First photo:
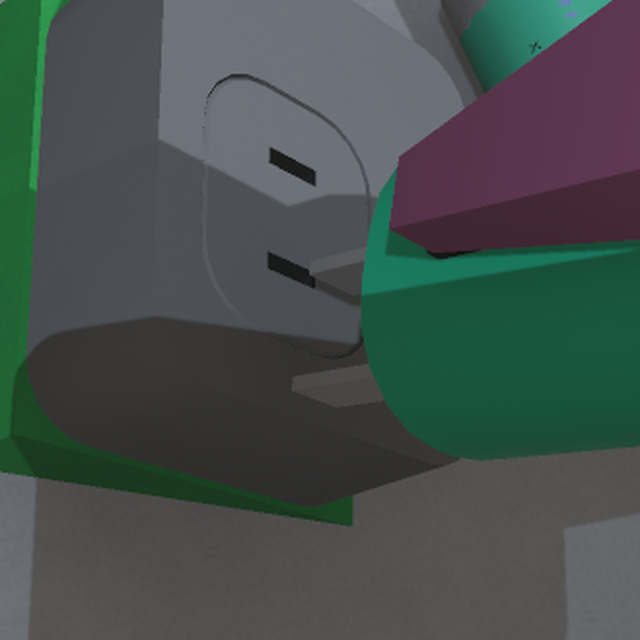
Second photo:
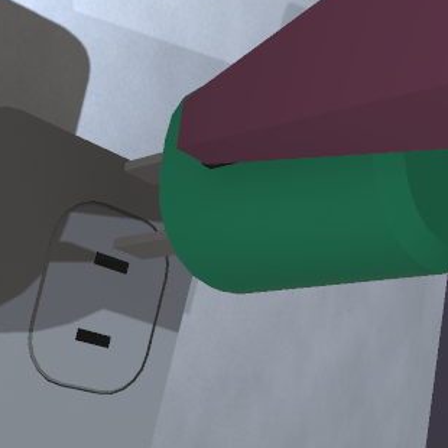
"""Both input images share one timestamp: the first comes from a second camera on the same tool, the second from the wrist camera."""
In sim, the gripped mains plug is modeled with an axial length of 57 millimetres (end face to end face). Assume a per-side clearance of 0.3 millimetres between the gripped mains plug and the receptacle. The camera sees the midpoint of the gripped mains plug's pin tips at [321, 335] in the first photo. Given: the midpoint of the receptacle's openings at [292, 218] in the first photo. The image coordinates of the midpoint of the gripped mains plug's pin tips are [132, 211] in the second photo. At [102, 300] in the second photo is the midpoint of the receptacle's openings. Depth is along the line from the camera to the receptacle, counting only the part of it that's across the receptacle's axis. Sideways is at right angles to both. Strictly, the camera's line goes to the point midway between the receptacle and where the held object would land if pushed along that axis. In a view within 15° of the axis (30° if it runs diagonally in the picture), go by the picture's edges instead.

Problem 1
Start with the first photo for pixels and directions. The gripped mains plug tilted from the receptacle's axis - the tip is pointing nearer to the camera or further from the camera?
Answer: further

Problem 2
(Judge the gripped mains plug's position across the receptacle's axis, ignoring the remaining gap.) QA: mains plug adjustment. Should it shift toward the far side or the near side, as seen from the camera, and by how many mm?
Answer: Far side, 8 mm

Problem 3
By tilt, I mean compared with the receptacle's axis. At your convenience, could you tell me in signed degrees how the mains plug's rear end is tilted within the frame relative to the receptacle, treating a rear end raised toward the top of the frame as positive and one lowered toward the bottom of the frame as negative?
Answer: -8°

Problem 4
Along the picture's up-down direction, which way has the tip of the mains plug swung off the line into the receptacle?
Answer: Upward

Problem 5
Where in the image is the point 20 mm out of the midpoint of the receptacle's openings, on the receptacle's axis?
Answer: [422, 148]

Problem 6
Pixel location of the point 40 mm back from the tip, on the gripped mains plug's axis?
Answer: [623, 275]

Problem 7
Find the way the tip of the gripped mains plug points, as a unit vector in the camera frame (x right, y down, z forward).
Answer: [-0.74, 0.00, 0.67]

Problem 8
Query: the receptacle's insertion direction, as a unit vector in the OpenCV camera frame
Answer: [-0.76, 0.17, 0.63]

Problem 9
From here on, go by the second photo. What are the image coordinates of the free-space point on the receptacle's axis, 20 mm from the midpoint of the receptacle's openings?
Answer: [182, 314]

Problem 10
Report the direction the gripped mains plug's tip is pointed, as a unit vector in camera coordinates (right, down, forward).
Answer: [-0.74, 0.00, 0.67]

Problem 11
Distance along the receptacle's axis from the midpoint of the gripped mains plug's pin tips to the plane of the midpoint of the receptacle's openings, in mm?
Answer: 4 mm

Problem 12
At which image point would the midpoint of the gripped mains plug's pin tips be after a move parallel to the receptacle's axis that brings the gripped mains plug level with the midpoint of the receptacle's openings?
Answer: [118, 210]

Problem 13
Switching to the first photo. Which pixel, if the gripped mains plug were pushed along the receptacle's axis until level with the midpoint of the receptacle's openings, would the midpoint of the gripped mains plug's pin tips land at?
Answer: [298, 345]

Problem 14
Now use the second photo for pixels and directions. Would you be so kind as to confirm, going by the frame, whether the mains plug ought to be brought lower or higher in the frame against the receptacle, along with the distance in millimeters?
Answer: Lower, 15 mm
